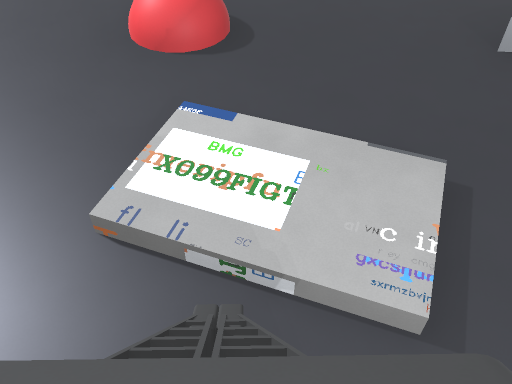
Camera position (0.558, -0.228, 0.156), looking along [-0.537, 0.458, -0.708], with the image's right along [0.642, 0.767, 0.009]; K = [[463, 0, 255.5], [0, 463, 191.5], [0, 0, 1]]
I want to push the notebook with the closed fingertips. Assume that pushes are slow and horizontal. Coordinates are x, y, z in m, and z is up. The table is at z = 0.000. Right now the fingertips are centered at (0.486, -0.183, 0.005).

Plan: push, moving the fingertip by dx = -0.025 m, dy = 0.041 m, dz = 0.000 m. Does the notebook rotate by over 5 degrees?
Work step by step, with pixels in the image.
The push goes from (219, 322) to (261, 226).
In the image, it goes mostly up.
The center of mass is at (278, 194).
The push's line passes through the center of mass.
Pushing up, through the center of mass, slides it with almost no turn.
Answer: No.
